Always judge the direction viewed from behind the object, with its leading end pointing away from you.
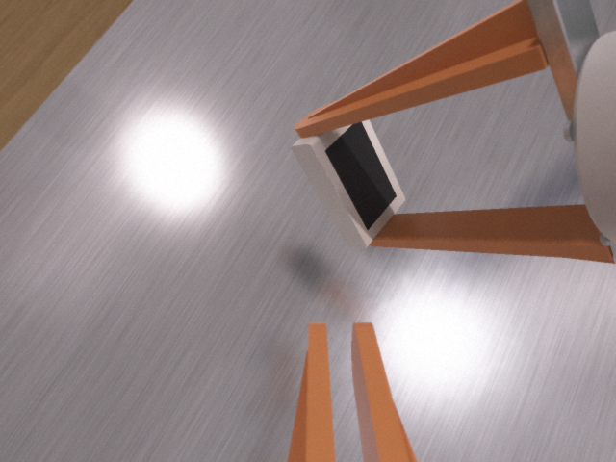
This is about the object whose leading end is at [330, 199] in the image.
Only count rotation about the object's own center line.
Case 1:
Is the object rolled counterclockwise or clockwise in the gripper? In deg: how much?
Counterclockwise, 5°
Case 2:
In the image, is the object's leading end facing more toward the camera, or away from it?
Toward
